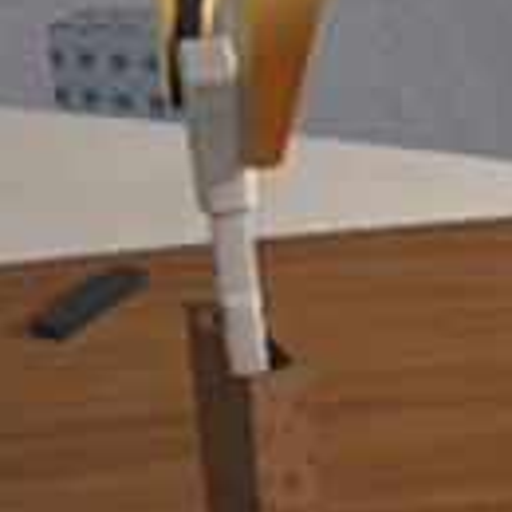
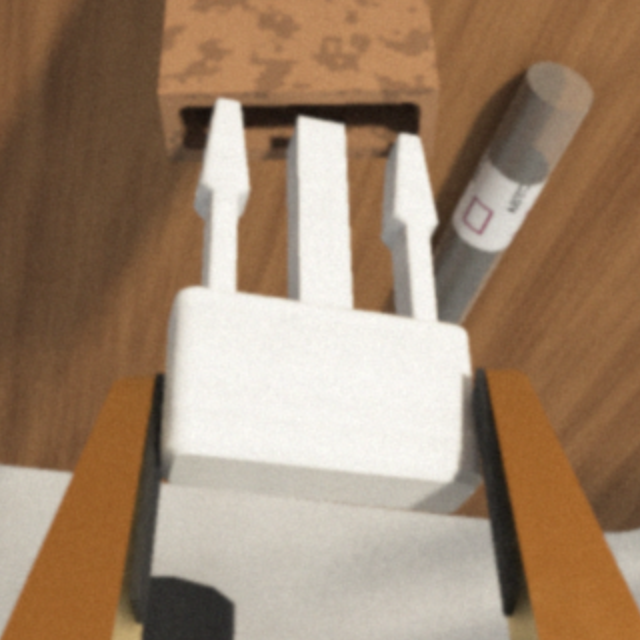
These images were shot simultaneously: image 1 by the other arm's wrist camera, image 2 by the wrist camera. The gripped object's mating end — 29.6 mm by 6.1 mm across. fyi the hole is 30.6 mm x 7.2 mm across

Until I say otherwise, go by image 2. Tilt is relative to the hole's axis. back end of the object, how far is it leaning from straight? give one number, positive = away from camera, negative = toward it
+3°
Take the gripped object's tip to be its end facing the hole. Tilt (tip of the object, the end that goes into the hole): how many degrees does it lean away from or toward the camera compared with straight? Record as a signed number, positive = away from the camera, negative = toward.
-3°
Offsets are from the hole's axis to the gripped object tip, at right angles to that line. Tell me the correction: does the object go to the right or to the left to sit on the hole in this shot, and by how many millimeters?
To the left, 1.9 millimeters
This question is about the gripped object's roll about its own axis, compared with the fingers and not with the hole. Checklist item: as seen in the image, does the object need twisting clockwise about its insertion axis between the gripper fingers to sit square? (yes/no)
No
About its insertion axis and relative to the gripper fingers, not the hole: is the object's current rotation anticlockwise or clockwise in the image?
clockwise
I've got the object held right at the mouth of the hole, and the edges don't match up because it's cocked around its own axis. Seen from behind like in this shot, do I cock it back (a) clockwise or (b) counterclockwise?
b
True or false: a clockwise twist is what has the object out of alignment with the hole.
True
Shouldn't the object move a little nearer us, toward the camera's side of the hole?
Yes
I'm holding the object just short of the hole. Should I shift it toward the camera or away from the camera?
I should shift it toward the camera.
